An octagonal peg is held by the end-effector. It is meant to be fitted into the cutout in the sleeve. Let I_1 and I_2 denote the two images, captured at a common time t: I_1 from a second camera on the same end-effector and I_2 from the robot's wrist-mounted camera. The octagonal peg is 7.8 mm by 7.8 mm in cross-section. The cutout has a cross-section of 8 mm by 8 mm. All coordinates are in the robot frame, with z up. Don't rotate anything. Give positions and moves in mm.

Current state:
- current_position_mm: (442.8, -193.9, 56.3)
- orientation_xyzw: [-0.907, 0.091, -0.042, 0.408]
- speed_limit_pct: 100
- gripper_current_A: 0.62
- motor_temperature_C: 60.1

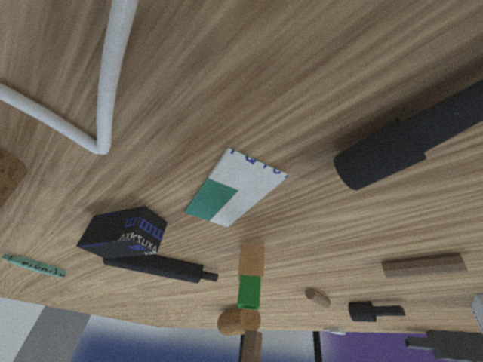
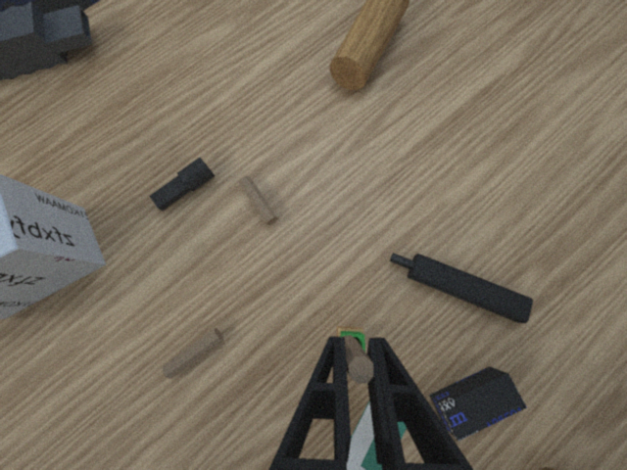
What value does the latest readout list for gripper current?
0.62 A
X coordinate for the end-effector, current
442.8 mm
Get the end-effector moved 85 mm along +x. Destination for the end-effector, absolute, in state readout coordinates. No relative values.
(527.8, -193.9, 56.3)
